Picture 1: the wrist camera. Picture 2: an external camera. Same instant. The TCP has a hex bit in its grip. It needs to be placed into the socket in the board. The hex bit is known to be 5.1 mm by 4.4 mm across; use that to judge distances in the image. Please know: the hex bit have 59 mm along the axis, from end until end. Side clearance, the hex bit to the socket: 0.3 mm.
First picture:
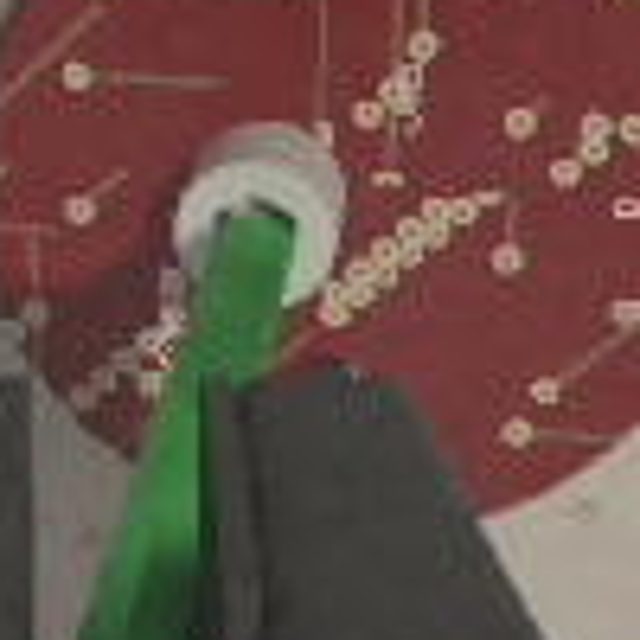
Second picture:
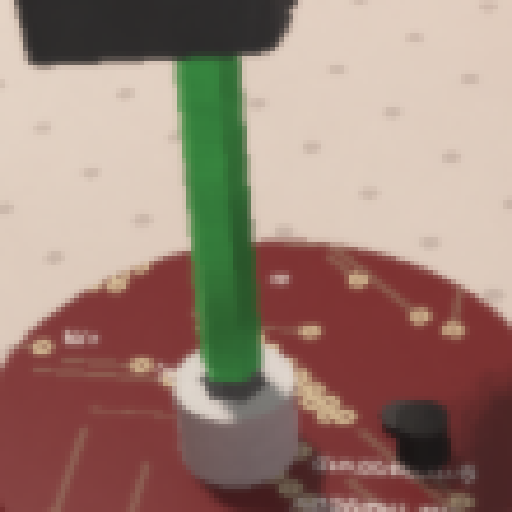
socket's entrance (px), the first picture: (254, 237)
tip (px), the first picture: (254, 245)
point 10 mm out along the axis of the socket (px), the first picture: (233, 307)
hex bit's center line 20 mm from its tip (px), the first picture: (208, 401)
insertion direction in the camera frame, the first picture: [0.17, -0.43, 0.89]
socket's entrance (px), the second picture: (233, 380)
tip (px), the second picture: (232, 366)
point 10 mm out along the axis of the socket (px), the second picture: (225, 283)
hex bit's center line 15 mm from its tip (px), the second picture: (220, 217)
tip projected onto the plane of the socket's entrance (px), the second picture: (233, 379)
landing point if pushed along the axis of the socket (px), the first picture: (257, 236)
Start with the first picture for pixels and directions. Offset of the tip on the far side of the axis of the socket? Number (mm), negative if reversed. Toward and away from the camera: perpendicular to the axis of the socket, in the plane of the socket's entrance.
-0.1
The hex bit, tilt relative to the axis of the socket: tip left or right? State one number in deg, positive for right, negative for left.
0
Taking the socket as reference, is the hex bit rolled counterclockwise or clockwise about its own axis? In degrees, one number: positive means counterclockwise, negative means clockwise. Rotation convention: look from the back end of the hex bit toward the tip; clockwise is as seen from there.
0
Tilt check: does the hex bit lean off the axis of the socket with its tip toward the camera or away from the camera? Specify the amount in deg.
0 deg
